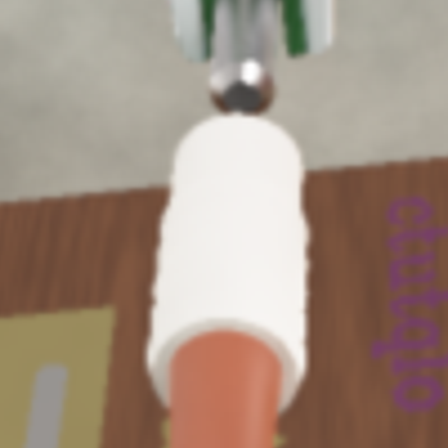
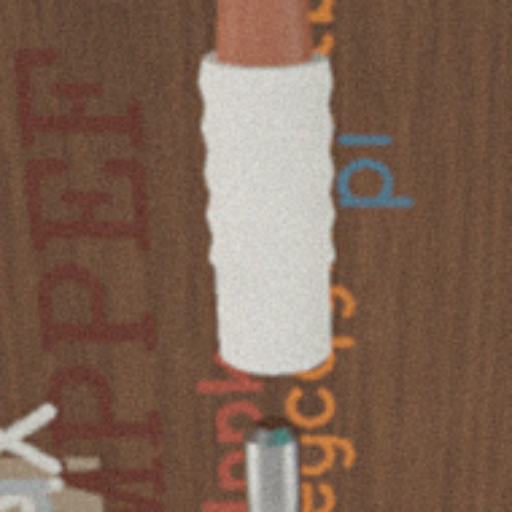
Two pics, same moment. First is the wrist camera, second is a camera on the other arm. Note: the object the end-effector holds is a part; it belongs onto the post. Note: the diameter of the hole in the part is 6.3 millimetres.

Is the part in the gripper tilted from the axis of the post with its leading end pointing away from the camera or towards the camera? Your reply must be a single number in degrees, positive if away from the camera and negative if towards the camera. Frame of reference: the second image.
0
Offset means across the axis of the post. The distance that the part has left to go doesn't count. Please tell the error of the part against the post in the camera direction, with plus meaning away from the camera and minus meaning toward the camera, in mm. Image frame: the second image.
+3.0 mm
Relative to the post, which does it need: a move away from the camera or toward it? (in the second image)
toward
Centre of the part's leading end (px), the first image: [238, 167]
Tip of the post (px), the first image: [241, 97]
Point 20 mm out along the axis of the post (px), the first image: [233, 228]
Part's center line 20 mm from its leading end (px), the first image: [229, 307]
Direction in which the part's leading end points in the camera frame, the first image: [-0.03, -0.60, 0.80]
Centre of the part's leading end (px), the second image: [275, 352]
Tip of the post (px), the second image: [271, 423]
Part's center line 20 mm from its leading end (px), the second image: [268, 153]
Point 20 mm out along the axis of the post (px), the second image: [264, 230]
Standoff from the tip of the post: 6.3 mm
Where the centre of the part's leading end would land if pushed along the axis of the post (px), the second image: [278, 409]
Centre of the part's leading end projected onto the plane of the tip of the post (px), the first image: [240, 127]
